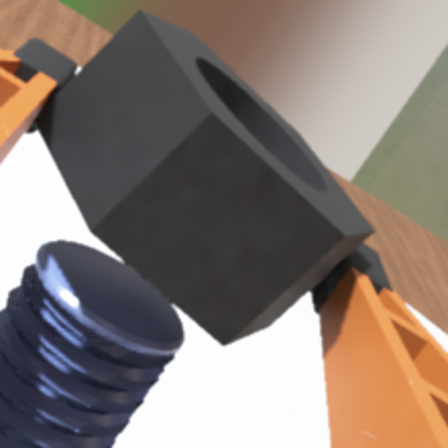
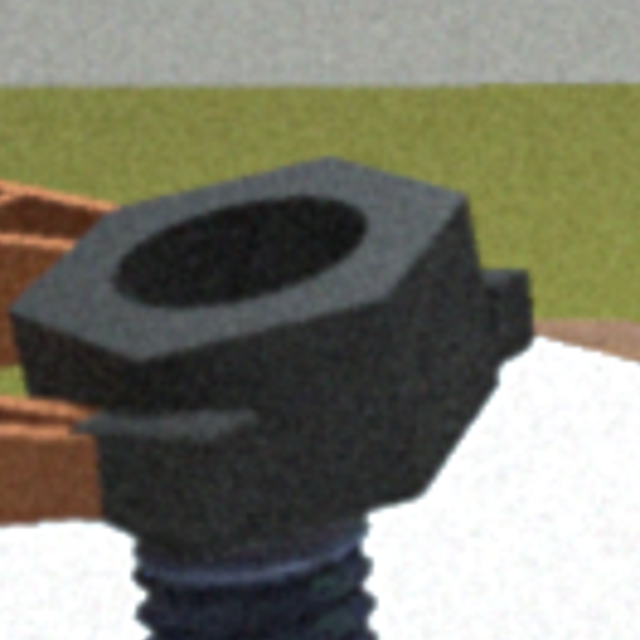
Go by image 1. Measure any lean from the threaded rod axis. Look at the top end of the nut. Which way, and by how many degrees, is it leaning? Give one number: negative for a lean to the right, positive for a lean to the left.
-12°
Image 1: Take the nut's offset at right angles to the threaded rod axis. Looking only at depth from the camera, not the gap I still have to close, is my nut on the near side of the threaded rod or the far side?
It's on the far side.
